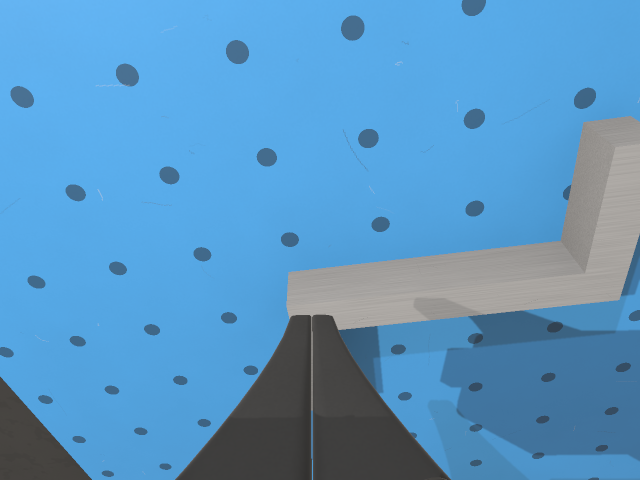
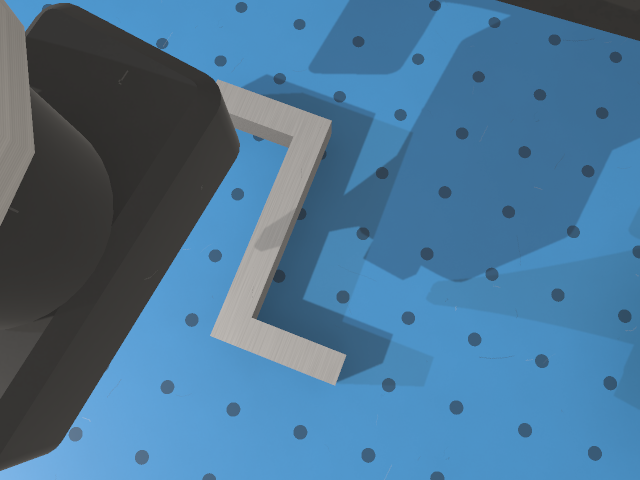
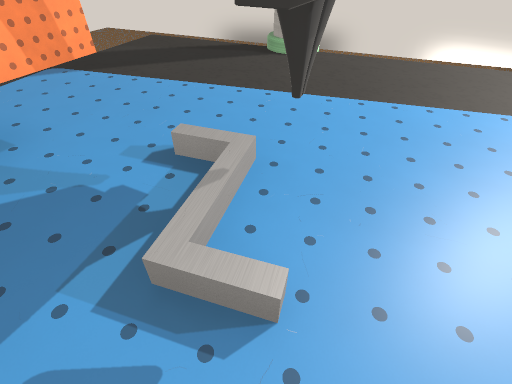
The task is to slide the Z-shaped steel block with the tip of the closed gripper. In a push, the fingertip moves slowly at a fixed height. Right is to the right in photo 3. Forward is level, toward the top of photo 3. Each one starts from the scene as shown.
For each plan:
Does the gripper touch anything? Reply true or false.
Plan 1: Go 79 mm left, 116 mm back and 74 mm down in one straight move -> true
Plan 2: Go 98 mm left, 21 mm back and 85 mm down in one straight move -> true
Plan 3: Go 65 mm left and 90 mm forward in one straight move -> false
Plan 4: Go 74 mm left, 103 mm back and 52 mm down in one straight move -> true
